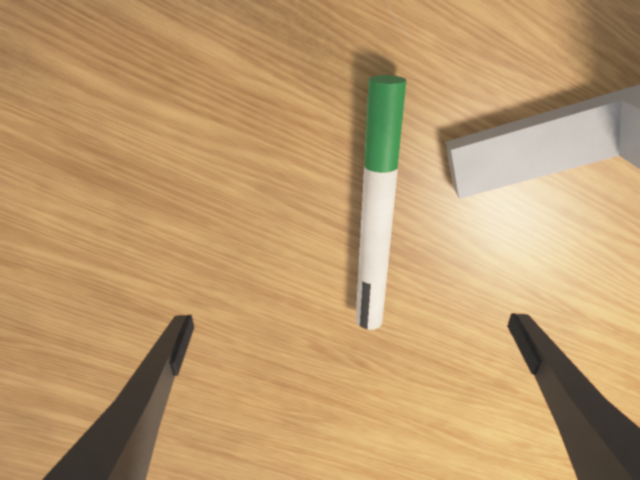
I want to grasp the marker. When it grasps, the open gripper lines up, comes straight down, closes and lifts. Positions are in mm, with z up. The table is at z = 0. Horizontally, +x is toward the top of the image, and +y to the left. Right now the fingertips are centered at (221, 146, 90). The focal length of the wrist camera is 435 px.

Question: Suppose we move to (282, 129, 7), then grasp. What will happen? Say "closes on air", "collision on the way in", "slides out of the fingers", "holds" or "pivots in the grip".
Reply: holds

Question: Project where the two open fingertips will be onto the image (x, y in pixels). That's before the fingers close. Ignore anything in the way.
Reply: (257, 82) and (510, 81)

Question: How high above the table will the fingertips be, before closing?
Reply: 7 mm
